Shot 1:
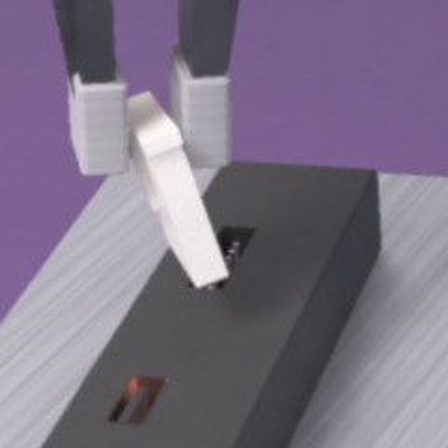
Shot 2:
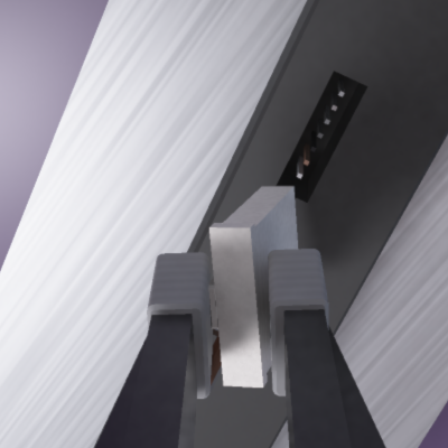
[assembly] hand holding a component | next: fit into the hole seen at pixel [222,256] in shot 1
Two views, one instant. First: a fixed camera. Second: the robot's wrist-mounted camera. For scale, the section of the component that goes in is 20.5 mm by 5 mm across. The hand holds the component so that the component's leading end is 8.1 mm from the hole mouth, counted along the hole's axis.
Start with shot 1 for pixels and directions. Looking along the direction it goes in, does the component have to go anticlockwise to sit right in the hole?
No
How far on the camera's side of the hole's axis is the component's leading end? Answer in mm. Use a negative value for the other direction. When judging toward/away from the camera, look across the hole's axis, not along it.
+16.0
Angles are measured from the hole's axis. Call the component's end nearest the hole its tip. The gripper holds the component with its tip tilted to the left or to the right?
The tip is tilted to the right.
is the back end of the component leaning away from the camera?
yes
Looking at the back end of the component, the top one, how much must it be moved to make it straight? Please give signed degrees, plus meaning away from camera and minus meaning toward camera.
-5°
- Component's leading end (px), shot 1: (198, 260)
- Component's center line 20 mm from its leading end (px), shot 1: (155, 142)
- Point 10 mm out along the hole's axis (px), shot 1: (217, 201)
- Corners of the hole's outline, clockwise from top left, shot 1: (223, 225), (257, 228), (221, 289), (186, 287)
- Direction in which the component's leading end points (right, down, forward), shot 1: [0.24, 0.84, 0.49]
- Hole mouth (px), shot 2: (320, 138)
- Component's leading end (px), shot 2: (283, 250)
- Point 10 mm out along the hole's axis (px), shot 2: (320, 160)
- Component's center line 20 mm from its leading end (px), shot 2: (245, 297)
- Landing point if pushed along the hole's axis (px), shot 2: (284, 229)
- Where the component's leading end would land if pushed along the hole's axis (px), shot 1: (203, 306)
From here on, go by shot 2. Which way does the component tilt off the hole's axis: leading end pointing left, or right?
Right
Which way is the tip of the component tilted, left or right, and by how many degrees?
Right, 13 degrees
